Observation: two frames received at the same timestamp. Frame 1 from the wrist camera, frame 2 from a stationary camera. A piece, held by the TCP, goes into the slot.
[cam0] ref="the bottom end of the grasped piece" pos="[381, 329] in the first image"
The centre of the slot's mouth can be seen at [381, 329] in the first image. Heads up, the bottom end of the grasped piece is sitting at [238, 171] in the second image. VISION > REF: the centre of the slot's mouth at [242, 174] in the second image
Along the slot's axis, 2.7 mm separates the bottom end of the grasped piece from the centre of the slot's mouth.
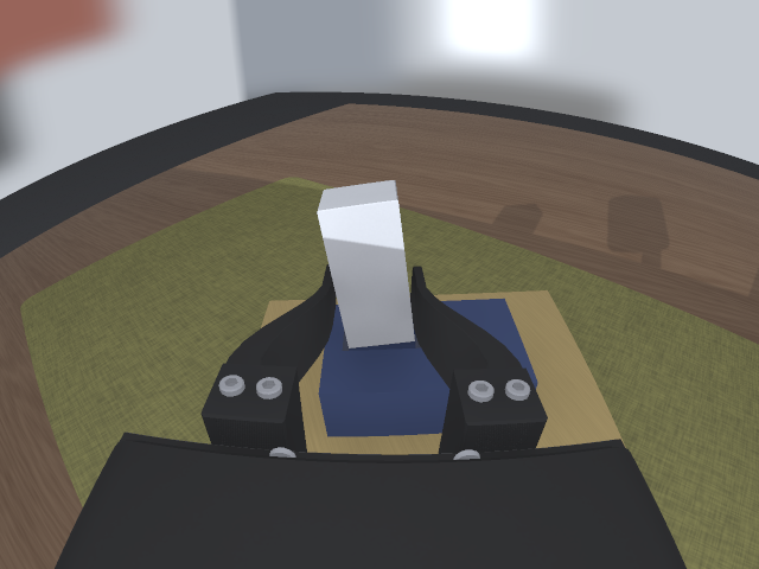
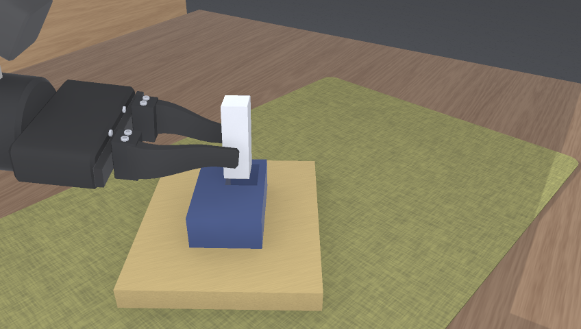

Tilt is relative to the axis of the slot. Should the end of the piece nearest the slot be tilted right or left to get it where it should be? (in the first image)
left
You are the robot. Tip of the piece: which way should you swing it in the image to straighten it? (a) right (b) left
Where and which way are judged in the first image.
b
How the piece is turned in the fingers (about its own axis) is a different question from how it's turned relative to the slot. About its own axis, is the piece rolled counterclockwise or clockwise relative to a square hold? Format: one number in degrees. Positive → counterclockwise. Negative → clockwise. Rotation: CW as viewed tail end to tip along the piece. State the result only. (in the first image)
+0.2
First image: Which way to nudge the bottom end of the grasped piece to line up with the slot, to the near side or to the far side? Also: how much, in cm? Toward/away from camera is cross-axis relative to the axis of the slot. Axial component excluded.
Far side, 0.34 cm
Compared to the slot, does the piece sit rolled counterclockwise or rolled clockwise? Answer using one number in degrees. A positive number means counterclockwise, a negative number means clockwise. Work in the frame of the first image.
0.0
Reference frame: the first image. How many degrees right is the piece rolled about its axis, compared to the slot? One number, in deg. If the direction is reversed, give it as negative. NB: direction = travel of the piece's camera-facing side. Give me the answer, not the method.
0.0
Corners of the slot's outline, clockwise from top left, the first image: [345, 312], [416, 309], [421, 348], [342, 350]
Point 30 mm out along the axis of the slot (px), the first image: [378, 267]
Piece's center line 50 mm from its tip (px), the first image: [361, 215]
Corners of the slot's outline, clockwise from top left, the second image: [229, 163], [259, 164], [257, 185], [224, 185]
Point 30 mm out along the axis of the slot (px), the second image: [241, 140]
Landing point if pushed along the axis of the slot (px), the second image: [238, 174]
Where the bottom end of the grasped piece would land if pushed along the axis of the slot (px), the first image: [381, 334]
